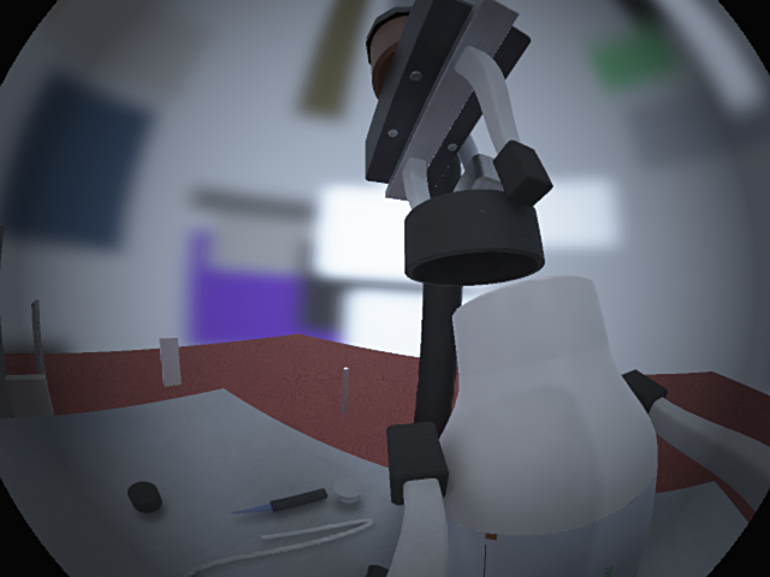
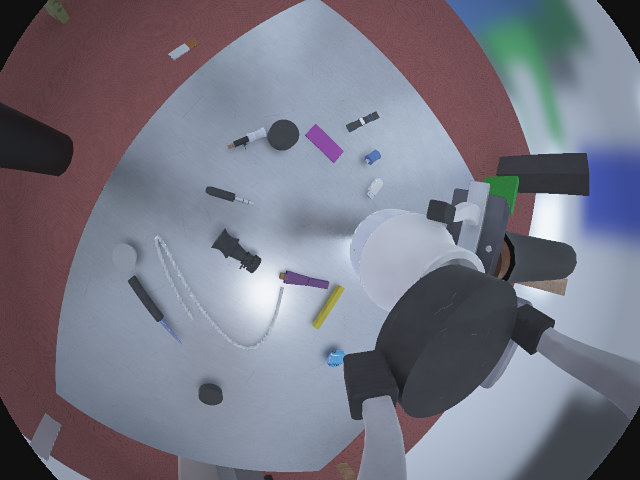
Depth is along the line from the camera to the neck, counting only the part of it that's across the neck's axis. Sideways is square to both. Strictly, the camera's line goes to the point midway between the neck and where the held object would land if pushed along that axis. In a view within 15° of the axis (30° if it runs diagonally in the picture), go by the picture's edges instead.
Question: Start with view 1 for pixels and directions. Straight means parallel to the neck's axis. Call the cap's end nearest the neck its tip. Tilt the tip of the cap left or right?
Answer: Right
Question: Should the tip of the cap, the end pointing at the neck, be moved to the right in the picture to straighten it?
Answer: Yes
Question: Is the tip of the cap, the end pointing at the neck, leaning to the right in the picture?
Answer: No
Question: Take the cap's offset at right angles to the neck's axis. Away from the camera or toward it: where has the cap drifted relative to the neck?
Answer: Away from it
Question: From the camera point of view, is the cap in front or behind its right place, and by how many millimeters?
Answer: Behind, 9.7 mm
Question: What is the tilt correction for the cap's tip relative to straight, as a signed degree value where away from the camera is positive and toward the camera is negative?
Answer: -7.5°
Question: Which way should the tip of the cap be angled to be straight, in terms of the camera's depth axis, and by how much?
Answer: Toward the camera, 7.5°
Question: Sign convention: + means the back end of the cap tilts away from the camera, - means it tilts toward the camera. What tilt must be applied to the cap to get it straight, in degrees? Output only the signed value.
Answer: +7.5
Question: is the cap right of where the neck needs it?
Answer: no
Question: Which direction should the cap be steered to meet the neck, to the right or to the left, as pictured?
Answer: It should be steered to the right.
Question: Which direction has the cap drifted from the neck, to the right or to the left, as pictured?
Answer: It has drifted to the left.
